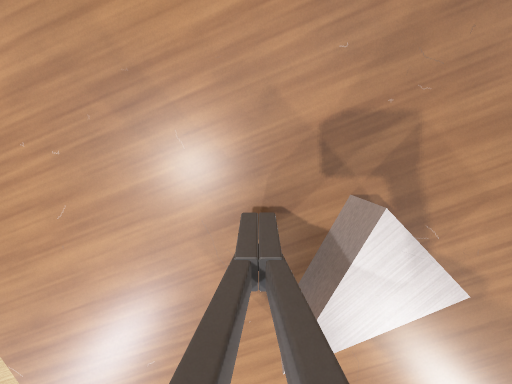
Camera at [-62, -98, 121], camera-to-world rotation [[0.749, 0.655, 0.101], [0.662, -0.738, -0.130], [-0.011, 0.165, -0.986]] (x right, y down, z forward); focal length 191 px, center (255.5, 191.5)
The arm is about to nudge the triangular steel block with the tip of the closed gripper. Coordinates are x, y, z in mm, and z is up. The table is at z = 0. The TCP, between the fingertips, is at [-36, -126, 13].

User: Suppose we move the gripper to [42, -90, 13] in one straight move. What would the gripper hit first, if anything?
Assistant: The triangular steel block

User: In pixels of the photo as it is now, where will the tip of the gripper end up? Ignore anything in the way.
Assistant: [393, 264]

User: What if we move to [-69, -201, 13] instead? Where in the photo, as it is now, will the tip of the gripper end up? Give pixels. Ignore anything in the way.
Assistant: [139, 278]
